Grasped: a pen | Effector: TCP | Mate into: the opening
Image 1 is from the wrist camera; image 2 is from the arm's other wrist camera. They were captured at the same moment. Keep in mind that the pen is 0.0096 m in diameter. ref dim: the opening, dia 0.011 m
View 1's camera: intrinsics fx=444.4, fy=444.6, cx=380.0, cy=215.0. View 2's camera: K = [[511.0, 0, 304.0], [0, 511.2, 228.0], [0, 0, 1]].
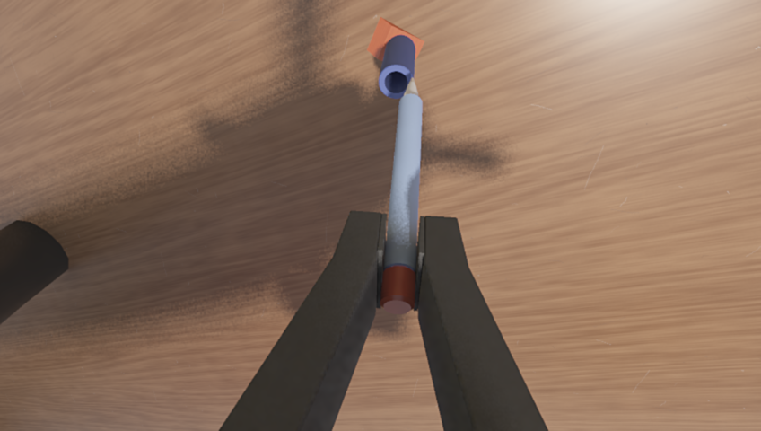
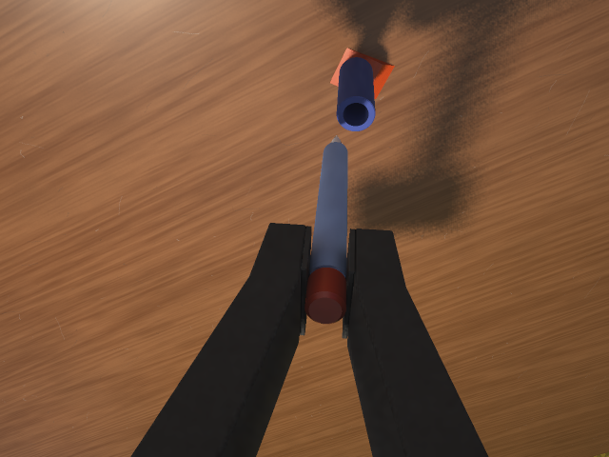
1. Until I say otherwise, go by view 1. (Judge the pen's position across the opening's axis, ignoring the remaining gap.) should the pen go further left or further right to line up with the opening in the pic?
further left

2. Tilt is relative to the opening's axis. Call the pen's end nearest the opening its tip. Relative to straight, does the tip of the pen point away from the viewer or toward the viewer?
toward

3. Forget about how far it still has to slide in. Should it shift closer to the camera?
No

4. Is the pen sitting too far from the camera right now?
No
